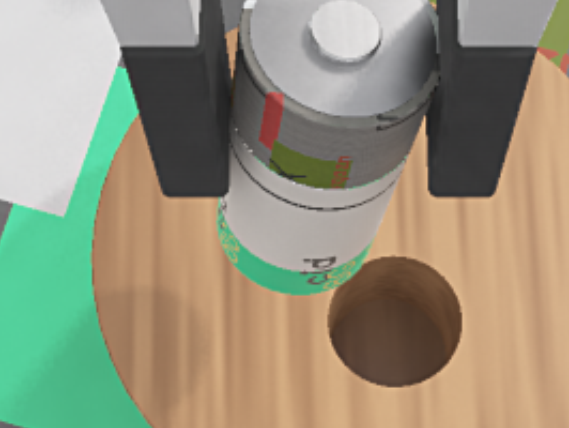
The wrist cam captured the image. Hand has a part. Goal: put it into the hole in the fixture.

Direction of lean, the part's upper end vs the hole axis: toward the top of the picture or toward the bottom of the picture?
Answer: up

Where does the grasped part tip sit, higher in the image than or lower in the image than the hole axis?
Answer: higher

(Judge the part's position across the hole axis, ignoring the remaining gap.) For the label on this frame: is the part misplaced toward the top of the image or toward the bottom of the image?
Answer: Top

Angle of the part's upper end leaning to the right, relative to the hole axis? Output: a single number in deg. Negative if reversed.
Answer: +9

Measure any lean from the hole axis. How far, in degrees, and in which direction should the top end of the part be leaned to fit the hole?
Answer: 9° to the left

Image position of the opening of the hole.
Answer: (394, 320)

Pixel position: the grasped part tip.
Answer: (295, 224)

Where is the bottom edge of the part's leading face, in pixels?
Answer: (296, 296)

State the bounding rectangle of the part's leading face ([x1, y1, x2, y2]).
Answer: [216, 156, 372, 295]

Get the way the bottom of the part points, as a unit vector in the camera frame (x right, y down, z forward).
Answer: [-0.15, 0.35, 0.92]

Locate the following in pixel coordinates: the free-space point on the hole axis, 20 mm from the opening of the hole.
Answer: (400, 294)

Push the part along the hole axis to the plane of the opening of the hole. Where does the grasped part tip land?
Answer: (302, 292)

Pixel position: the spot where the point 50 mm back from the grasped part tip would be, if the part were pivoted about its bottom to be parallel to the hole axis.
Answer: (281, 89)
